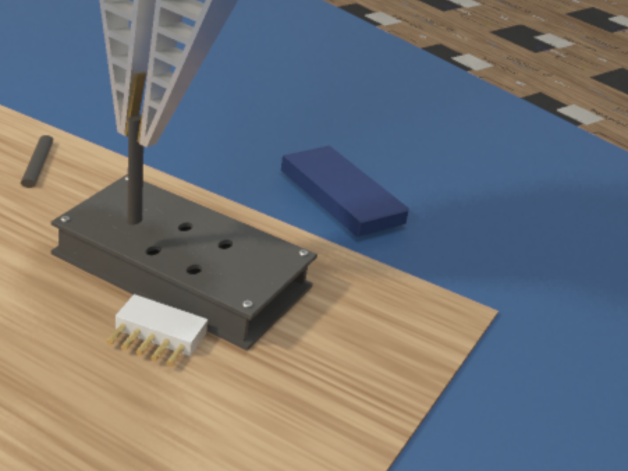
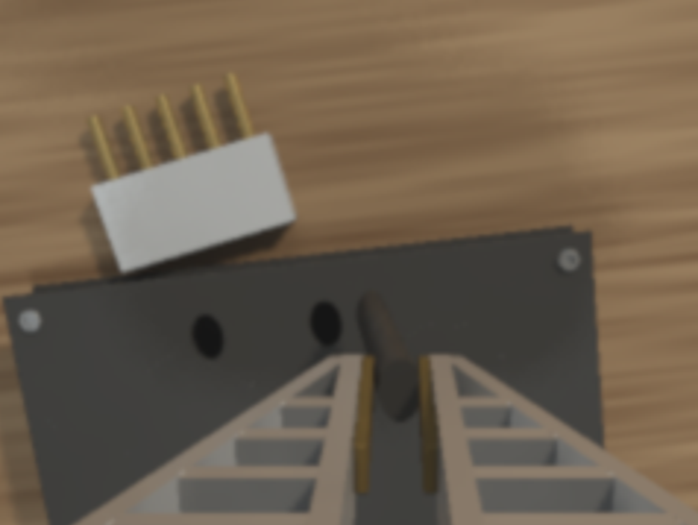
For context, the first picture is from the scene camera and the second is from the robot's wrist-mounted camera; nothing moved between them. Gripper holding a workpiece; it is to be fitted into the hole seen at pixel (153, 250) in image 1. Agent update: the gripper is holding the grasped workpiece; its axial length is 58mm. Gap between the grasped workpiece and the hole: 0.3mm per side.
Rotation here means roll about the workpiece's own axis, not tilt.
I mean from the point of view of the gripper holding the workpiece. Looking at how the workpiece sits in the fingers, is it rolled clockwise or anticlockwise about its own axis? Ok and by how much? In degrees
0°
